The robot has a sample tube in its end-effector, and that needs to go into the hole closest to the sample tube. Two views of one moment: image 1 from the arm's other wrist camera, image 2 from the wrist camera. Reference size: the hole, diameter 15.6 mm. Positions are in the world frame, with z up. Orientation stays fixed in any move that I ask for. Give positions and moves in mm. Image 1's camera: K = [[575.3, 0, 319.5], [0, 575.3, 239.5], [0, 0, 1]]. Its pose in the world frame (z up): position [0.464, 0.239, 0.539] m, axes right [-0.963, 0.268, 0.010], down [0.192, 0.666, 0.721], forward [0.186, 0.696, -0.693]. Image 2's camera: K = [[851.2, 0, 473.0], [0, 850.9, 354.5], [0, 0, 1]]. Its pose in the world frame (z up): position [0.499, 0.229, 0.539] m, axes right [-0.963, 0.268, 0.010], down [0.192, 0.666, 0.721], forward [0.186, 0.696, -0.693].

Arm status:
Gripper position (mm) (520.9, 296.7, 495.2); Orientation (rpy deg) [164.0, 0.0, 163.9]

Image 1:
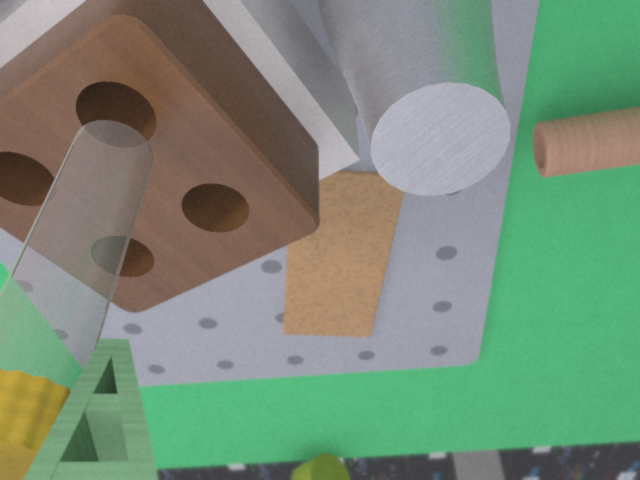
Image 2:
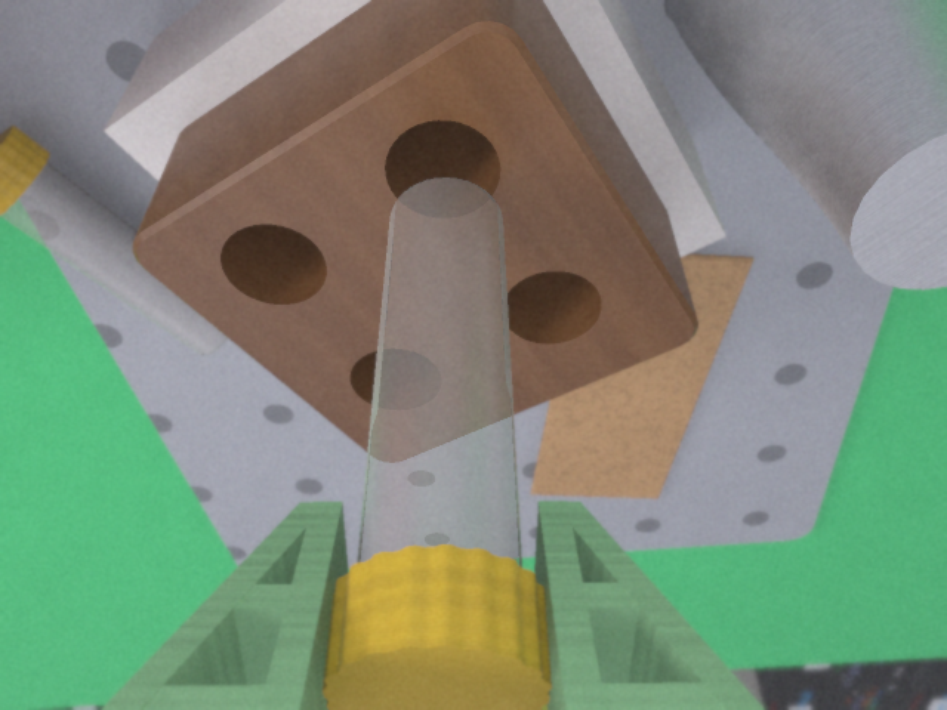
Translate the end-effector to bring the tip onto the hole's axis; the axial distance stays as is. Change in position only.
(-0.4, -3.2, 0.0)
